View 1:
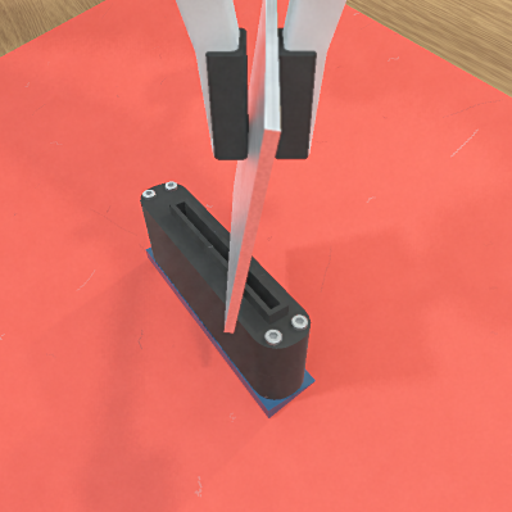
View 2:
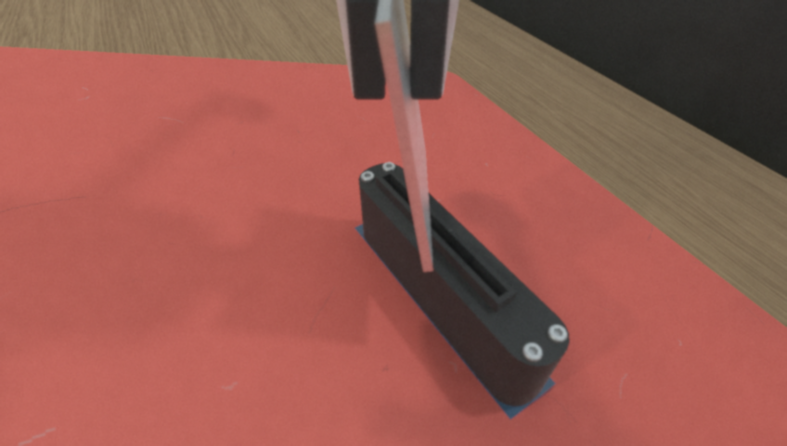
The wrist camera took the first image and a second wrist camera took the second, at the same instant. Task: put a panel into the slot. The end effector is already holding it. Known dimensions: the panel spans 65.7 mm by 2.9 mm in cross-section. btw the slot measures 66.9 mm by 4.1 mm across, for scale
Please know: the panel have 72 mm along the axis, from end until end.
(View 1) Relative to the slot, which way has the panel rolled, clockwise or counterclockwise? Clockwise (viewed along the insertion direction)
Clockwise

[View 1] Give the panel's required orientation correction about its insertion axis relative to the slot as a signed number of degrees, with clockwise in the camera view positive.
-34°

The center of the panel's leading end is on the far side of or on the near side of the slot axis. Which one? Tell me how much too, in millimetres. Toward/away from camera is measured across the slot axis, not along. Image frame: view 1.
7.5 mm to the near side

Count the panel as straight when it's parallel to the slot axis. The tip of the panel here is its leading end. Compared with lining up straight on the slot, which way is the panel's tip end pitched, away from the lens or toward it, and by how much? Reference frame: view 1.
Away from the lens, 7°

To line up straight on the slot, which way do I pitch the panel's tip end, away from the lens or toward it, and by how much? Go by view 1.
Toward the lens, 7°

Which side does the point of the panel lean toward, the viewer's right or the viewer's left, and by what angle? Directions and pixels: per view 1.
The viewer's left, 9°
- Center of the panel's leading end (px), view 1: (233, 251)
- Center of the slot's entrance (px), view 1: (222, 249)
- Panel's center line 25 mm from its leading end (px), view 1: (243, 198)
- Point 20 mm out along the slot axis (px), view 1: (218, 205)
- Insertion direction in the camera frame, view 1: [0.01, 0.67, 0.74]
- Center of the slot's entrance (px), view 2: (437, 227)
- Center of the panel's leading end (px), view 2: (424, 202)
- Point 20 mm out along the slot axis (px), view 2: (442, 186)
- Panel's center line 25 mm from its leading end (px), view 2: (414, 142)
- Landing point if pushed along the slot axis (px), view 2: (424, 212)
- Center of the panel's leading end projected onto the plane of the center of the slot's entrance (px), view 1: (234, 262)
